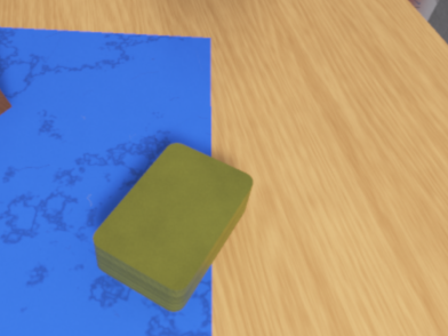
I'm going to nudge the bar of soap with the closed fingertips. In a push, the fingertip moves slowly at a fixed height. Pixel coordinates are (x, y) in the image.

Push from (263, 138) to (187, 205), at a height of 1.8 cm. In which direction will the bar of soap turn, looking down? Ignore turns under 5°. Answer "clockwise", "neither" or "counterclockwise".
neither
